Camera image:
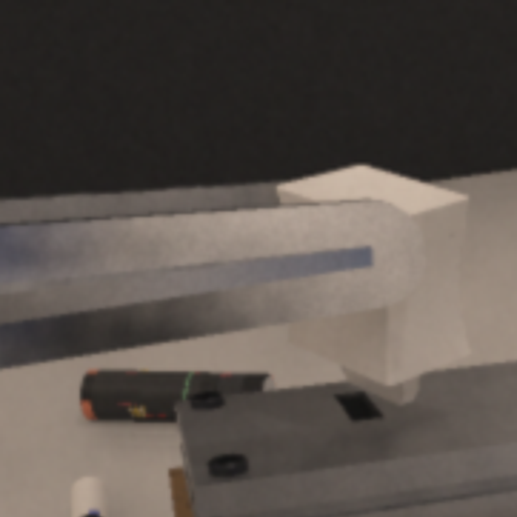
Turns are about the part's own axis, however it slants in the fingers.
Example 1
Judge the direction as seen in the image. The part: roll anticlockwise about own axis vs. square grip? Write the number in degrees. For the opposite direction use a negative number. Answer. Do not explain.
29
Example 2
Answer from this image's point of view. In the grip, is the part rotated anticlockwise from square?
yes
